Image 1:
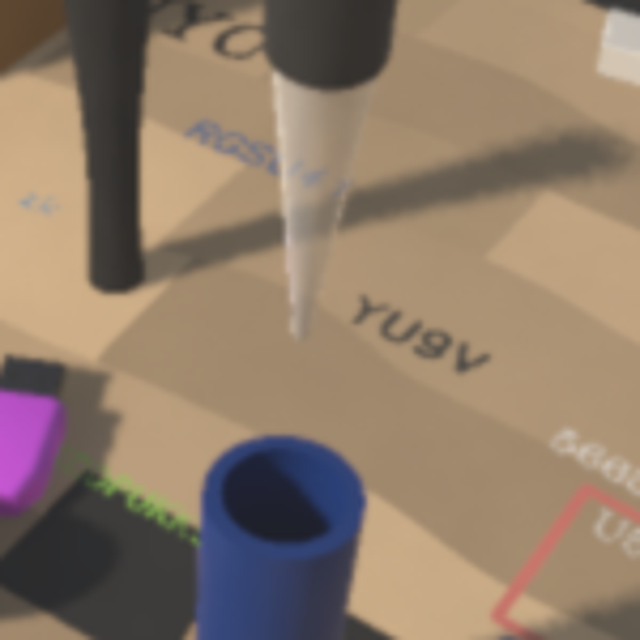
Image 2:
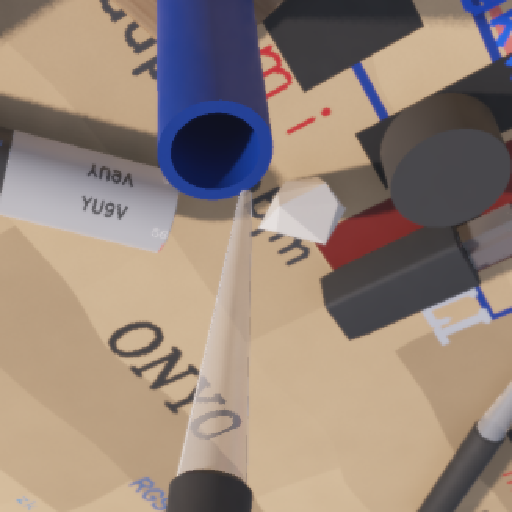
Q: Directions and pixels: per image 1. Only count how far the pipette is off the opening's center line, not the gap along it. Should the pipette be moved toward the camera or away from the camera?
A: toward the camera
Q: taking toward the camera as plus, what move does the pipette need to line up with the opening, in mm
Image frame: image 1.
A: +7.3 mm
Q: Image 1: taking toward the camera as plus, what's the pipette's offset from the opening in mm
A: -7.3 mm
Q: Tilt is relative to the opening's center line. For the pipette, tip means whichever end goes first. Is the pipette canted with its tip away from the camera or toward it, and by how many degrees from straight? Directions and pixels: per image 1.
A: Tip away from the camera, 16°
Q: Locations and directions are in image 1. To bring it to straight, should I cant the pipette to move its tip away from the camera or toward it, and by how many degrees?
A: Tip toward the camera, 16°
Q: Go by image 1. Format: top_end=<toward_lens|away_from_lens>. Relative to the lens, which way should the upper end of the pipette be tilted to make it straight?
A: top_end=away_from_lens
